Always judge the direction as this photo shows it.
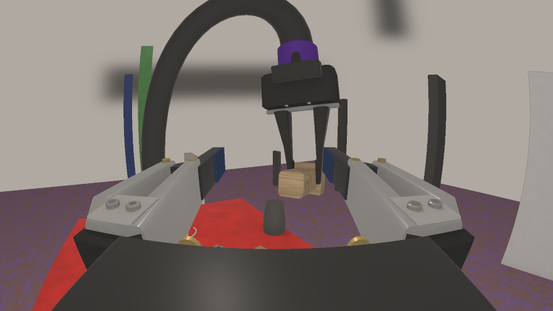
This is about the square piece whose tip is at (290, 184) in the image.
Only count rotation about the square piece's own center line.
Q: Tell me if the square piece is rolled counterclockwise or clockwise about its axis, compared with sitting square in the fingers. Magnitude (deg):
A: 6° clockwise
